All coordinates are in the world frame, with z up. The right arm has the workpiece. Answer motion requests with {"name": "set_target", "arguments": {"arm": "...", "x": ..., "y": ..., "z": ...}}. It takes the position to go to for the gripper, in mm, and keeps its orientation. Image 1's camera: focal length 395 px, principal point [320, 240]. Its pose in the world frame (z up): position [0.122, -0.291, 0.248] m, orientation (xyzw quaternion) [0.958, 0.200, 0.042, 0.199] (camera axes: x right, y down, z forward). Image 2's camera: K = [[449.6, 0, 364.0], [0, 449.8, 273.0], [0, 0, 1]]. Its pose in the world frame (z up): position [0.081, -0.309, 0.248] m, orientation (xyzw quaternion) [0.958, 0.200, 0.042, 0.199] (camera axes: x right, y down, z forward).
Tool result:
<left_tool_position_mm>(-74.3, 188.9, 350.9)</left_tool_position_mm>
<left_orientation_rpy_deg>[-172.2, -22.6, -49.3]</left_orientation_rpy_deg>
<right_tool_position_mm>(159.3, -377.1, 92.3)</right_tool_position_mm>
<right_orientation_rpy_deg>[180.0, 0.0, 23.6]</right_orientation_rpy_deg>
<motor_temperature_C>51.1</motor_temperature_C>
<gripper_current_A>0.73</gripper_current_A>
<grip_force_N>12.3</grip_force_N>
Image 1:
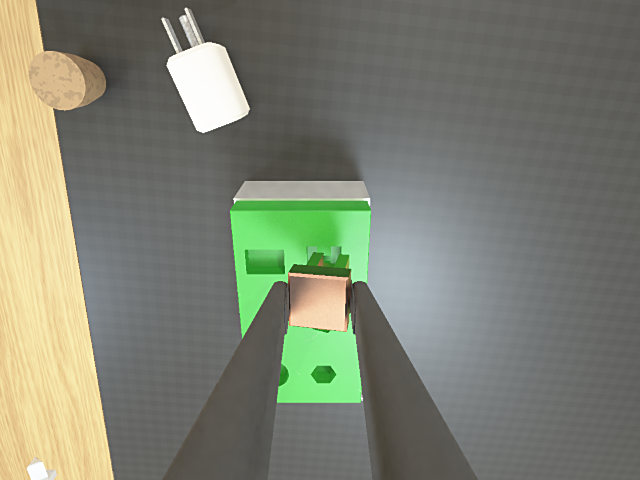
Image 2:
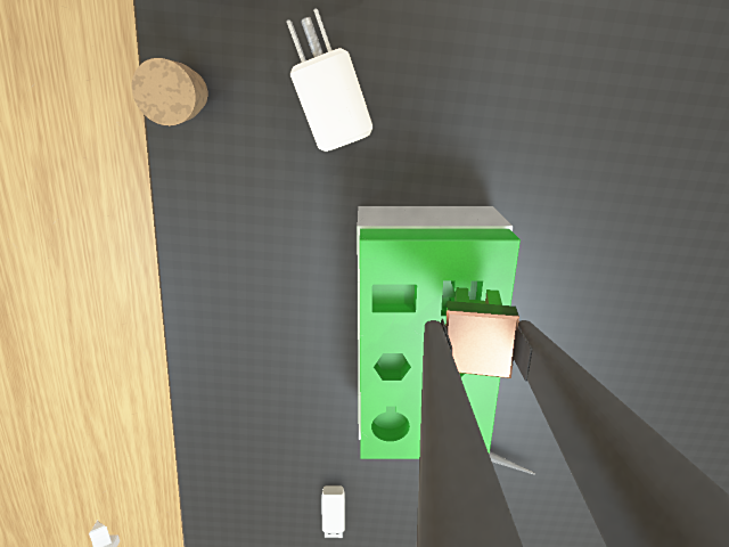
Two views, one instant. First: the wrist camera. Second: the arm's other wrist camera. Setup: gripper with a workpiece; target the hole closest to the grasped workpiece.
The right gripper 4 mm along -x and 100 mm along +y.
{"name": "set_target", "arguments": {"arm": "right", "x": 155.3, "y": -277.1, "z": 92.3}}
